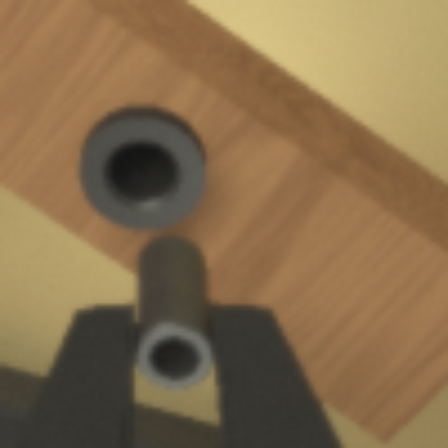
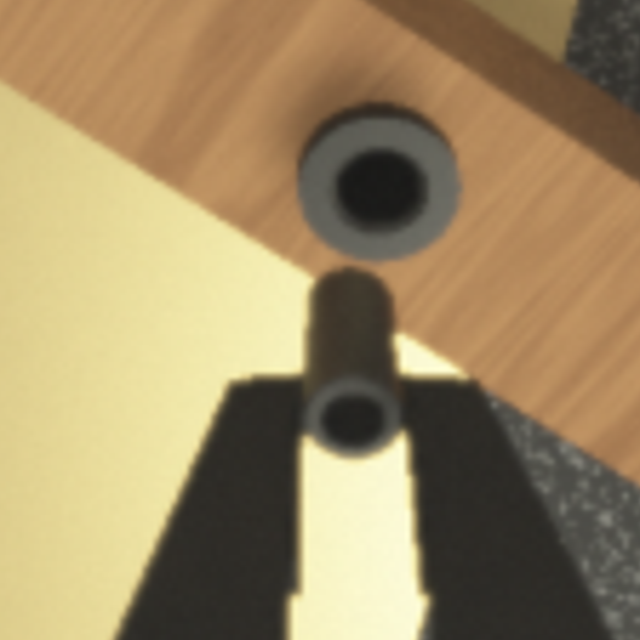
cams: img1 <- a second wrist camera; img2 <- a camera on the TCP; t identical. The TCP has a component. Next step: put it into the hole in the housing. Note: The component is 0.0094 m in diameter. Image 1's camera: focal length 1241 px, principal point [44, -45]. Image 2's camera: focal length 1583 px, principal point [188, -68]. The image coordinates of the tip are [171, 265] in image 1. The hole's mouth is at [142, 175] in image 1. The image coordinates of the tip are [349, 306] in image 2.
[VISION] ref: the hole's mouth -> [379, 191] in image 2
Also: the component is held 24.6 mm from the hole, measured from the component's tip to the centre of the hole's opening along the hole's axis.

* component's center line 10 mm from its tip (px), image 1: [172, 310]
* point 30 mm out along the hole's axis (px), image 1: [132, 288]
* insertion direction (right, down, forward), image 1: [0.11, -0.32, 0.94]
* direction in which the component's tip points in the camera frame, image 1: [0.08, -0.33, 0.94]
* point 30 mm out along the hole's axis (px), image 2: [401, 334]
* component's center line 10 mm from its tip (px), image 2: [351, 361]
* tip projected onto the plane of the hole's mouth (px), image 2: [337, 192]
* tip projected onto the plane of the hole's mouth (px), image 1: [174, 175]

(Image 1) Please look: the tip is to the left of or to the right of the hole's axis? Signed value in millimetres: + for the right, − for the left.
+5
